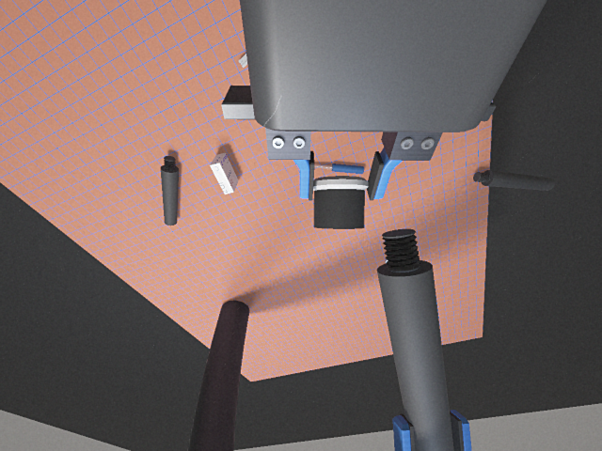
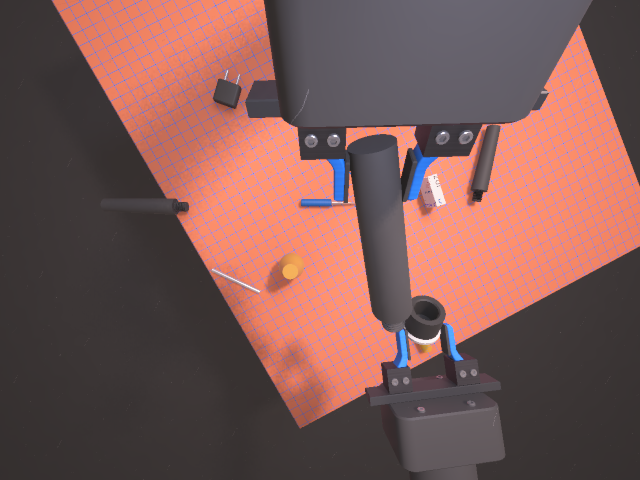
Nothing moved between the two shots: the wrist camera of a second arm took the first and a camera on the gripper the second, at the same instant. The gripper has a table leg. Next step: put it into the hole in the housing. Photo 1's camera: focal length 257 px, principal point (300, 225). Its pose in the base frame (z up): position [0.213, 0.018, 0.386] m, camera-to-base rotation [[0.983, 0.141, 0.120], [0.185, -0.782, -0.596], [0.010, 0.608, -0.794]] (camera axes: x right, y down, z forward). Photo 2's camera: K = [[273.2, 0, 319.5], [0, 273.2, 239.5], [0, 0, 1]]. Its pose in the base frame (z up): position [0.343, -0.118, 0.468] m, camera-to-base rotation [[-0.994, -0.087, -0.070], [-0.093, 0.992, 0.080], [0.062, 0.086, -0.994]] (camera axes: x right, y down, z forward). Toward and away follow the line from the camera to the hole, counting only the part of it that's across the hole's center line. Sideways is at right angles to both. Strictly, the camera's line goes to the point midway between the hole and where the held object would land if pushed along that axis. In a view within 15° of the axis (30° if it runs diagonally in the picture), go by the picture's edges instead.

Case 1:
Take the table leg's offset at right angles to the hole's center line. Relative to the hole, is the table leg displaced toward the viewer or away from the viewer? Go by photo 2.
Toward the viewer
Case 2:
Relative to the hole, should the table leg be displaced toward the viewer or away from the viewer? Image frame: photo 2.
Away from the viewer
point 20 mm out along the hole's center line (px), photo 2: (433, 291)
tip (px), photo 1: (398, 232)
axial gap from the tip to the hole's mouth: 2 mm
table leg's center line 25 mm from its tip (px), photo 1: (405, 281)
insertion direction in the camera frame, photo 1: [0.00, -1.00, -0.05]
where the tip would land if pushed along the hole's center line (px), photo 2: (393, 324)
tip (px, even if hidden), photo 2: (393, 323)
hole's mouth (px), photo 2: (426, 309)
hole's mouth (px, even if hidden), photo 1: (338, 227)
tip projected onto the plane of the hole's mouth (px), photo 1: (398, 228)
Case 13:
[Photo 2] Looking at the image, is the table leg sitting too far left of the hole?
Yes
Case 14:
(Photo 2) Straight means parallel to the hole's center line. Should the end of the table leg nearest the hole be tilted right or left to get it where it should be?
left
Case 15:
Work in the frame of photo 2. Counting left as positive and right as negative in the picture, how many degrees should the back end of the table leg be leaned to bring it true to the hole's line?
-11°
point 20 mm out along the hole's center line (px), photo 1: (338, 265)
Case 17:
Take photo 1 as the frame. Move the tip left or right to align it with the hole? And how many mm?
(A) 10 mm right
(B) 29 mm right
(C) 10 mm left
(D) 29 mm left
D
